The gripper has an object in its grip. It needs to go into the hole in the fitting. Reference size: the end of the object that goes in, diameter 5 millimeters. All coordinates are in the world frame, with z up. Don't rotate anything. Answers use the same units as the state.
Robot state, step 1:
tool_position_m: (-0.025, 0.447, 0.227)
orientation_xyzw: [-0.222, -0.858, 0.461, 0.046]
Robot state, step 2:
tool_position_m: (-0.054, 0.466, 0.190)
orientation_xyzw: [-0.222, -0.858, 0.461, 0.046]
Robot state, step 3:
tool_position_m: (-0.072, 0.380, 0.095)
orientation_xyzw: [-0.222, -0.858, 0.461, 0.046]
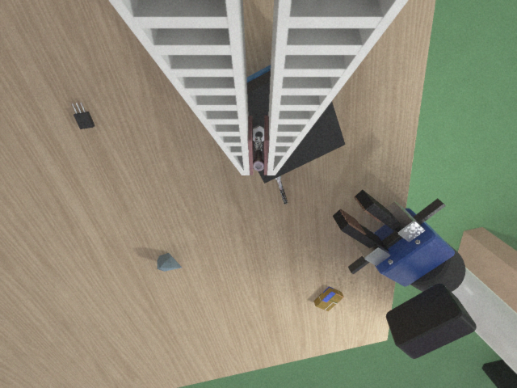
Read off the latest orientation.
[-0.222, -0.858, 0.461, 0.046]
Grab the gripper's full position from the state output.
(-0.072, 0.380, 0.095)
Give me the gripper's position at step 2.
(-0.054, 0.466, 0.190)
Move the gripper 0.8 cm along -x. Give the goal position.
(-0.080, 0.380, 0.095)
